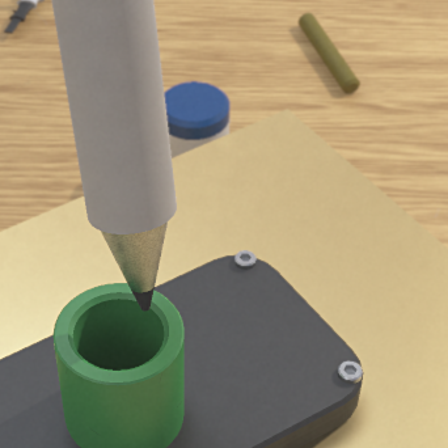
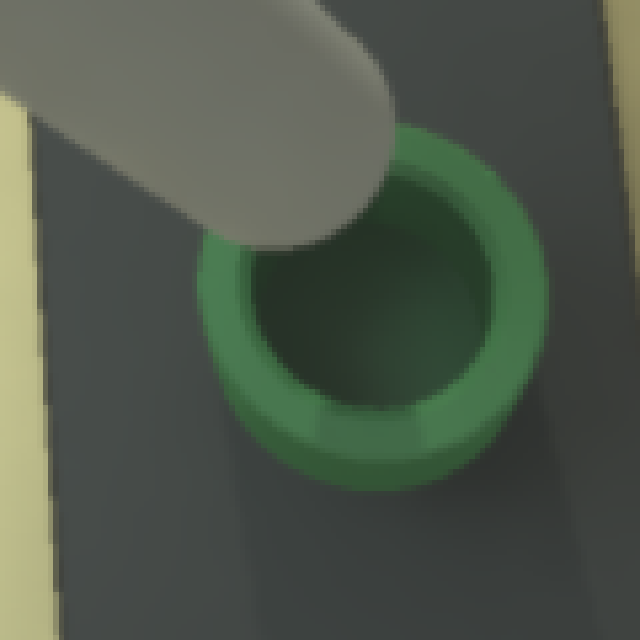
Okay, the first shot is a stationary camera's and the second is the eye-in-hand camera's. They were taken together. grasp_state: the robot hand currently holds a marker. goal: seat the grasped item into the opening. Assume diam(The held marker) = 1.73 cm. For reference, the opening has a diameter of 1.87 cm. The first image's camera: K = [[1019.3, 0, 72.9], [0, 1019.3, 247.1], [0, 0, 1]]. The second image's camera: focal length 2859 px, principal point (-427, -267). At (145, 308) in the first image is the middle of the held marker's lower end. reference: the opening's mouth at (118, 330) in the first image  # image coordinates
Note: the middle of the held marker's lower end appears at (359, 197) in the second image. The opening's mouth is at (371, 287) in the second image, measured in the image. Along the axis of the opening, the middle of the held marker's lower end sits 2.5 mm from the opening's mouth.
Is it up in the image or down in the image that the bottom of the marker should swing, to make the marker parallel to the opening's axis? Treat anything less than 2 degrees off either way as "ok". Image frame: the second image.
Up
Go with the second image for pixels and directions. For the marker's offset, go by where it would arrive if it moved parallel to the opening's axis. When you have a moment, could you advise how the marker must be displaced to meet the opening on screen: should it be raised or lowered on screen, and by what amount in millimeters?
Lowered, 7 mm
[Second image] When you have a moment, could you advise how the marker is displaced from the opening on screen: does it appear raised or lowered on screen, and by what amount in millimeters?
Raised, 7 mm
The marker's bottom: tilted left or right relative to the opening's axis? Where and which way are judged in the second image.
Right
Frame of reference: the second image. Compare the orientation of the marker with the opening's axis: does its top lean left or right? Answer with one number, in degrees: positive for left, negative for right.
15.4
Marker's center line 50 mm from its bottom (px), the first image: (113, 80)
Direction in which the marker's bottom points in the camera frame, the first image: [0.15, 0.85, 0.51]
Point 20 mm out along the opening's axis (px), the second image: (375, 246)
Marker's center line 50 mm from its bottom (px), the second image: (153, 33)
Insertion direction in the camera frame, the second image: [0.24, 0.32, 0.92]
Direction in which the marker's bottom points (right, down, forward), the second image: [0.49, 0.34, 0.80]
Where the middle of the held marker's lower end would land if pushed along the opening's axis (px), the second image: (359, 202)
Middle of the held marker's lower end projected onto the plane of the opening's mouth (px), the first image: (145, 316)
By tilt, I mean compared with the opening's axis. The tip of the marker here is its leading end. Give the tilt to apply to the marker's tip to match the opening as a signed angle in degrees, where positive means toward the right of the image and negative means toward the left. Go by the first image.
-4.3°
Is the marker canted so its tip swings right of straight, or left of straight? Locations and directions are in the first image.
Right
